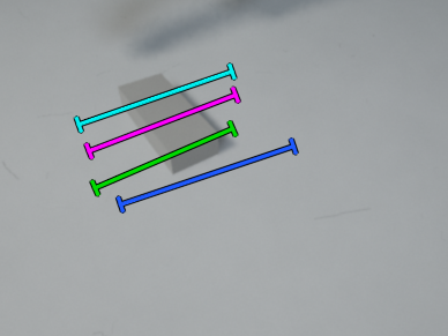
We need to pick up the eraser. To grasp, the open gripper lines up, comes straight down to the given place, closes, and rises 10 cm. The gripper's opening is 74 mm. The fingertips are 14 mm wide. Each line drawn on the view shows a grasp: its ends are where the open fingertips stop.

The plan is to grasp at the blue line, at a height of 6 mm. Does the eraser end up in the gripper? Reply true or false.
false
